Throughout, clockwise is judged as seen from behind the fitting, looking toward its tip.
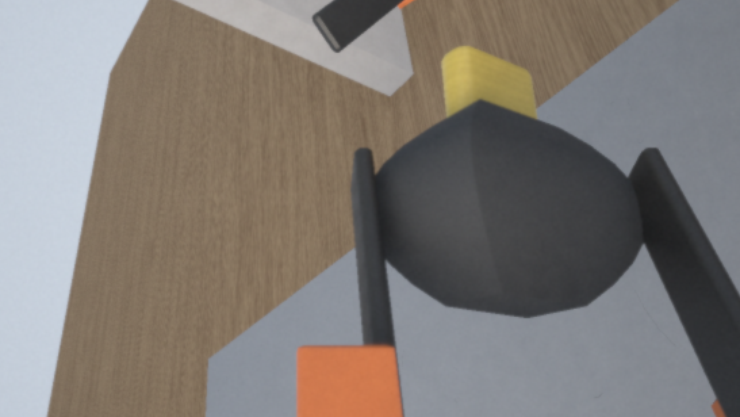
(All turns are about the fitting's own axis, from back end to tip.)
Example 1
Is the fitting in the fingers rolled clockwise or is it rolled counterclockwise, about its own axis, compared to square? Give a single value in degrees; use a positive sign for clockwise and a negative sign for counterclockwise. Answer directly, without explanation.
31
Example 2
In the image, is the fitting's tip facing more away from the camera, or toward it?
Away
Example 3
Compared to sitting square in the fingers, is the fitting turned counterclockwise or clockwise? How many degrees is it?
31° clockwise
